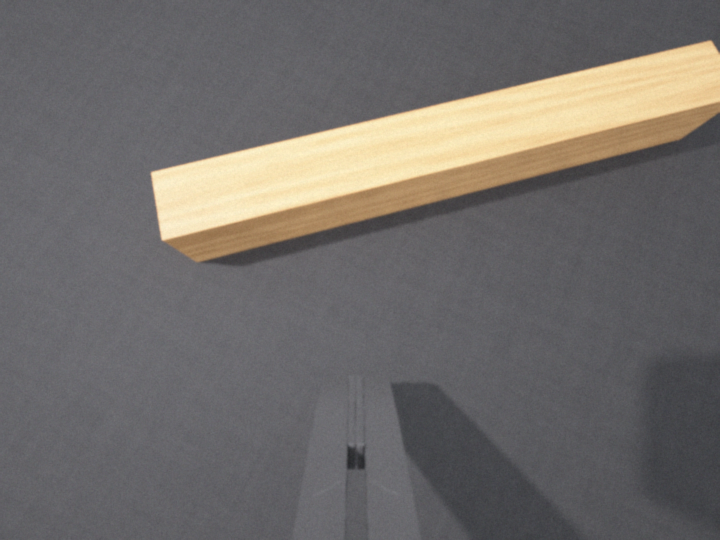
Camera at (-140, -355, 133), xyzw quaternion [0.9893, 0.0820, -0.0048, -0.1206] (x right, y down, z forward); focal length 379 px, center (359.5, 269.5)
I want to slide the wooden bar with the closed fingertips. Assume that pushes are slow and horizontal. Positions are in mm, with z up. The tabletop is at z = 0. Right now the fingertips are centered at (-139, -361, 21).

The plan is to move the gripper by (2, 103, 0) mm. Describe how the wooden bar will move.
It slides, and turns clockwise by about 25° (seen from above).

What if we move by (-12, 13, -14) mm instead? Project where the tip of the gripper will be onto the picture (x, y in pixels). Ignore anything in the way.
(325, 338)
